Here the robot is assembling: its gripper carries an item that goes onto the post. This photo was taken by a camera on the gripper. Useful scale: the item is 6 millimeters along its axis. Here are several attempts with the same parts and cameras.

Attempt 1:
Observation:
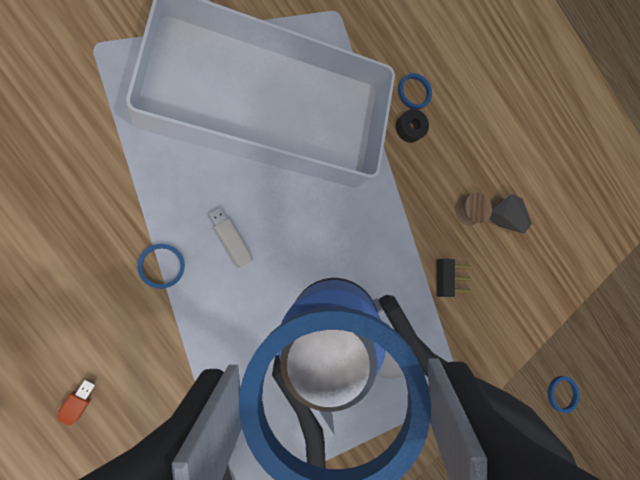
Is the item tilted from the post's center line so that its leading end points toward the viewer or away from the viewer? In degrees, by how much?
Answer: 0°
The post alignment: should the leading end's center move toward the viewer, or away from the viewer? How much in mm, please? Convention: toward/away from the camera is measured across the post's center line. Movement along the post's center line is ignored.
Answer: toward, 0.3 mm
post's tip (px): [328, 365]

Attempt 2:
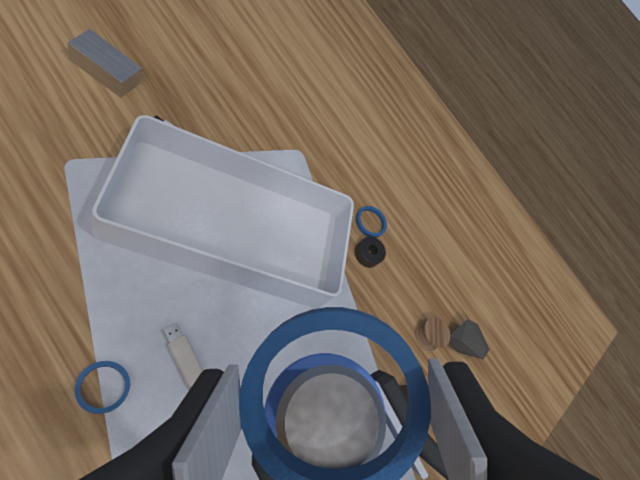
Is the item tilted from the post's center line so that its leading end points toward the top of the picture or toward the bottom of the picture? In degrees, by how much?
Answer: up, 18°
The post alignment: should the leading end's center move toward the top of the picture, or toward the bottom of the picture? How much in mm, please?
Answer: down, 5.5 mm
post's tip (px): [332, 422]

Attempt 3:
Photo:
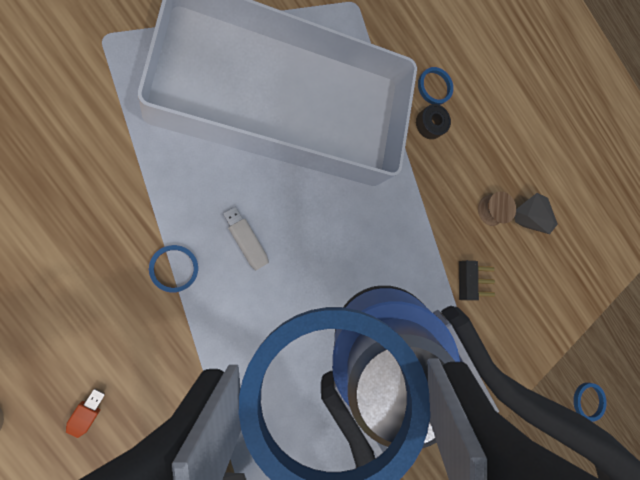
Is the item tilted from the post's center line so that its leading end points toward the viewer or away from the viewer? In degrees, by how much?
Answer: away, 2°
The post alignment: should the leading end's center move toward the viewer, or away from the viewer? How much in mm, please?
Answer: away, 2.3 mm
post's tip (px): [406, 395]

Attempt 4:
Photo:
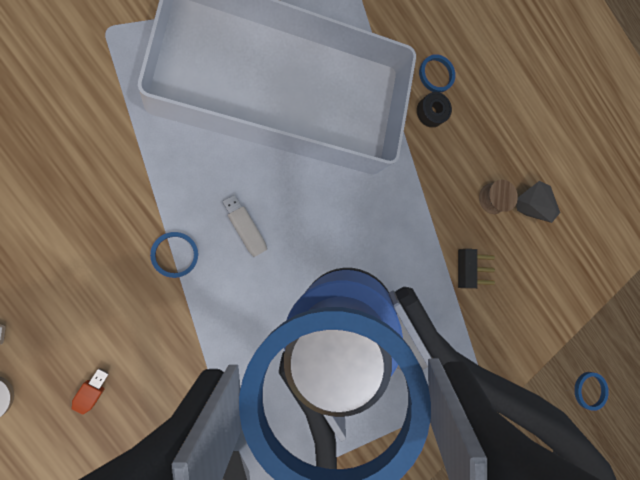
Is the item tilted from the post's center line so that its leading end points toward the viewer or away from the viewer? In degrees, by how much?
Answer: away, 2°
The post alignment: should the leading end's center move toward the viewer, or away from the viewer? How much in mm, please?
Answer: toward, 3.7 mm
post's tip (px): [336, 366]

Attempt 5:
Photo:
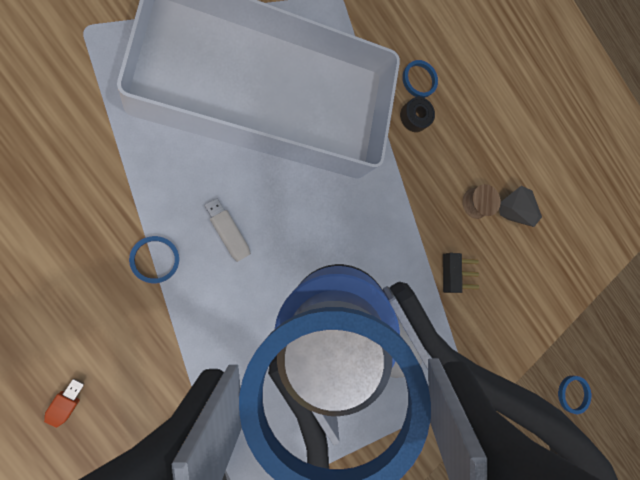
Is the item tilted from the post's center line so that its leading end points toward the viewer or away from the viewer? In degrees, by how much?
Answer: 0°
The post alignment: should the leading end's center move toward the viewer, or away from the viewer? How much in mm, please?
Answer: toward, 6.7 mm
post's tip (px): [333, 361]

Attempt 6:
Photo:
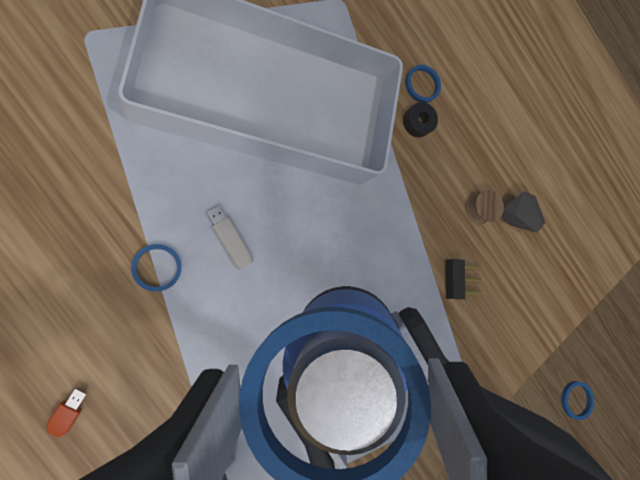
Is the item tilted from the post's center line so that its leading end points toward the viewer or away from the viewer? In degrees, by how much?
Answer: 0°
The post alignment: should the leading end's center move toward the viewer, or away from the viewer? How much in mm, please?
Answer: away, 0.6 mm
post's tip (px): [345, 400]

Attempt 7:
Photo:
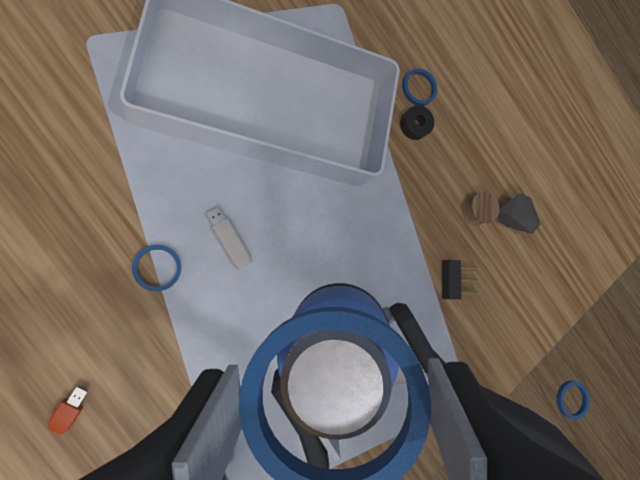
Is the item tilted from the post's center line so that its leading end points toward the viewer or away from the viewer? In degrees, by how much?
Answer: 0°
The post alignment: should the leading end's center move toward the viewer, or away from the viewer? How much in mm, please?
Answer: 0.0 mm
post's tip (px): [335, 387]

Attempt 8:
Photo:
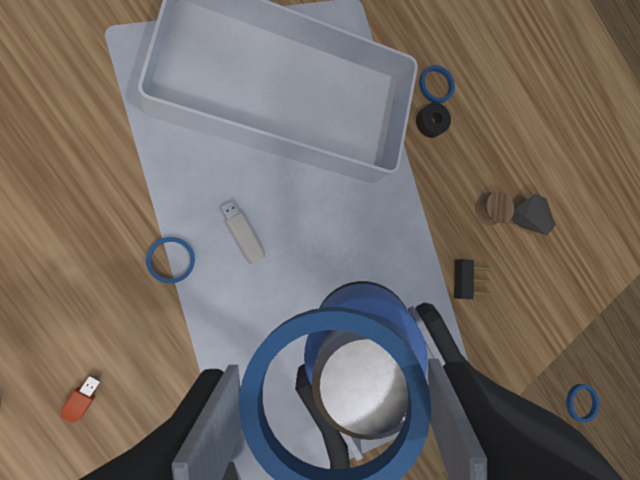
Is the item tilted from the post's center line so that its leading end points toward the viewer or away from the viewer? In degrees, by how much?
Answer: away, 1°
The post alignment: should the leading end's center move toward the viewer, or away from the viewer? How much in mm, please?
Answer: toward, 0.3 mm
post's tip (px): [367, 387]
